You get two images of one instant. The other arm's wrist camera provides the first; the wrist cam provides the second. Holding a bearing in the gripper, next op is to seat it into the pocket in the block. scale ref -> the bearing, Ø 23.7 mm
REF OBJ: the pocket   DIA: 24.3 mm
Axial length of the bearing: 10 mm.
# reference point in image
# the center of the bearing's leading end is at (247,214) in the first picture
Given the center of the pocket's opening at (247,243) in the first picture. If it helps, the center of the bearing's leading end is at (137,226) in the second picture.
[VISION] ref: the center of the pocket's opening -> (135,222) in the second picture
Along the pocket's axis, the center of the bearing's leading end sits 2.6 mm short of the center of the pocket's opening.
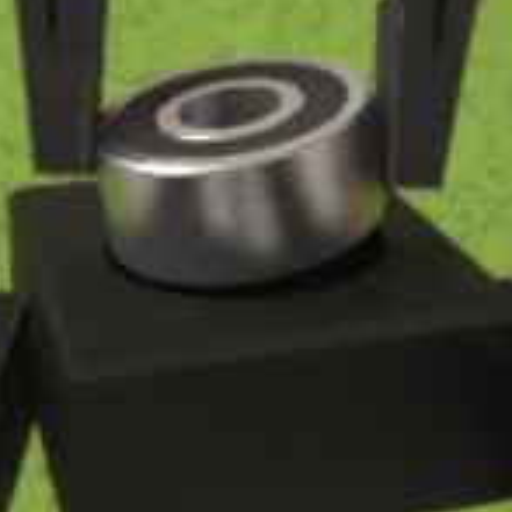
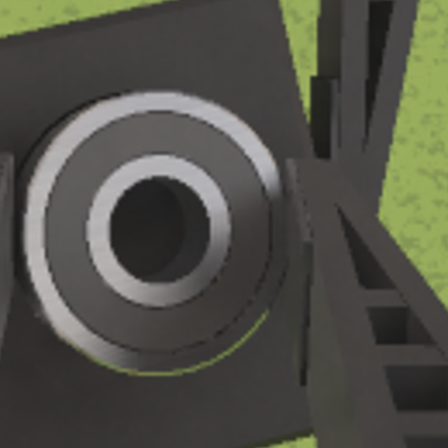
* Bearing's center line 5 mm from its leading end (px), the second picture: (148,228)
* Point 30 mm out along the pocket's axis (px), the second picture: (161,279)
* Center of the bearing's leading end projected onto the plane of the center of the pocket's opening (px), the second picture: (135,222)
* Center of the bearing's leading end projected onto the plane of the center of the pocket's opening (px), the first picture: (247,243)

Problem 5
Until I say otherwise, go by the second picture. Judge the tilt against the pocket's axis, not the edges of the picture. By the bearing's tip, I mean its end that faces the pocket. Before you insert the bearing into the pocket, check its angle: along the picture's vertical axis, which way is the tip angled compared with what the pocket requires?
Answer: Down

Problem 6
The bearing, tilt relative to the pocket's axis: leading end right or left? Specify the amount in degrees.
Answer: Left, 7 degrees
